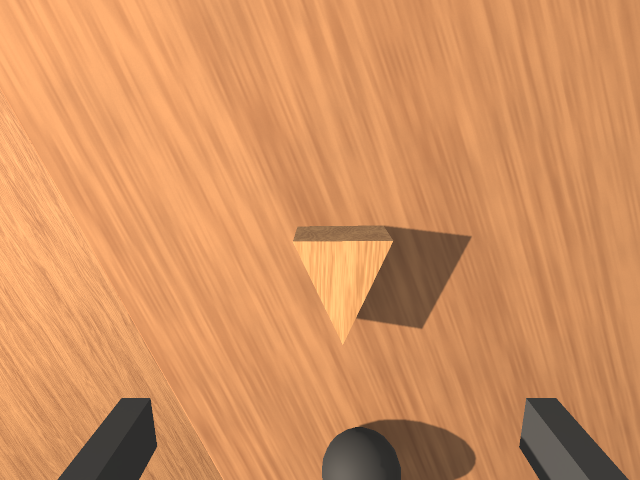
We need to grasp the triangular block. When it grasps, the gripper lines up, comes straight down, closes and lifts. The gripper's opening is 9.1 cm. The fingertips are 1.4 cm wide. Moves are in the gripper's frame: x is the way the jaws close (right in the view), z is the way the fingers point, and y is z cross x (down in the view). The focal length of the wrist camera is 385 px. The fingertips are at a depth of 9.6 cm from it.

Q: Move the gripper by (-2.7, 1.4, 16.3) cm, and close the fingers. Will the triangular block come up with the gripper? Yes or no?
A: No

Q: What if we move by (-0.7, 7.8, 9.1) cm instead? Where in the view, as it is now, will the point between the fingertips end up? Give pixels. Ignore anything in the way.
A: (319, 423)

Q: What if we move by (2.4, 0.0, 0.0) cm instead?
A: (432, 420)
